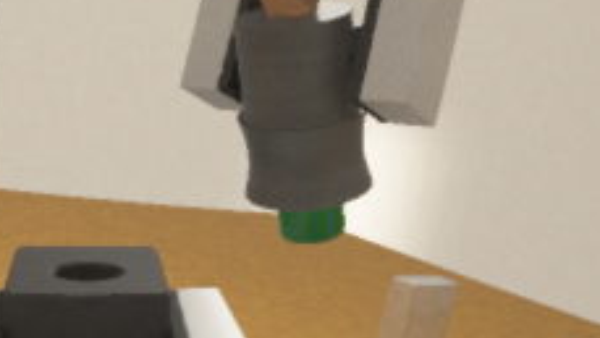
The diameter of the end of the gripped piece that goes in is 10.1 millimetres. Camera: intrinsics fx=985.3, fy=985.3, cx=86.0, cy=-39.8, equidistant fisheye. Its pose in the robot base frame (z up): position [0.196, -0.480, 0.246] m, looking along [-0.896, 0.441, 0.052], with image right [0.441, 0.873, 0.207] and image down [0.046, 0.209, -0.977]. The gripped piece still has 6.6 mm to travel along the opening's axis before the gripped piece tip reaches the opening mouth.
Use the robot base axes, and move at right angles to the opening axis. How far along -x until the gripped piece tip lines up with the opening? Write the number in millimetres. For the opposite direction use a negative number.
19
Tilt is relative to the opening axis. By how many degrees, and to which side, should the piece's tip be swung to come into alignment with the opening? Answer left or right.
7 degrees, left
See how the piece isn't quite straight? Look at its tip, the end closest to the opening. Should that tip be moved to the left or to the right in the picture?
Left
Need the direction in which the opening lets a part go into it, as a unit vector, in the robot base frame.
[0.09, 0.18, -0.98]
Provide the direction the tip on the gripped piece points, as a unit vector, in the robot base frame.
[0.01, 0.37, -0.93]
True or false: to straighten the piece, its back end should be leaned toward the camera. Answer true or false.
false
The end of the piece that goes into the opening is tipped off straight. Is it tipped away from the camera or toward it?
away
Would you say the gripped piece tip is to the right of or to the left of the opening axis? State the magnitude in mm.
34 mm right
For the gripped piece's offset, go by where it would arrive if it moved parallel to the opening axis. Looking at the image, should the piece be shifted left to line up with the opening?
Yes
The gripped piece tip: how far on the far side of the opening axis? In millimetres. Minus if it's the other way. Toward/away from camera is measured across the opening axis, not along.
0
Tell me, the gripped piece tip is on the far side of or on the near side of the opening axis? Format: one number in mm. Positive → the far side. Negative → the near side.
0
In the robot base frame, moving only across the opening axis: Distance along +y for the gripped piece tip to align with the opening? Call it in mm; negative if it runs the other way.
-27
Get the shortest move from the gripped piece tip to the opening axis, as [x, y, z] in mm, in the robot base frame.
[-18.5, -27.4, -7.0]
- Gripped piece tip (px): (312, 231)
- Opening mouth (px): (87, 271)
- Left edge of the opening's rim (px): (53, 270)
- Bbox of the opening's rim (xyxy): [53, 262, 122, 280]
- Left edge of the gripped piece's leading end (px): (281, 234)
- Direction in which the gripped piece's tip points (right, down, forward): [0.14, 0.98, 0.11]
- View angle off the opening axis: 75 deg
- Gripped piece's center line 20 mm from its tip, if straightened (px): (315, 98)
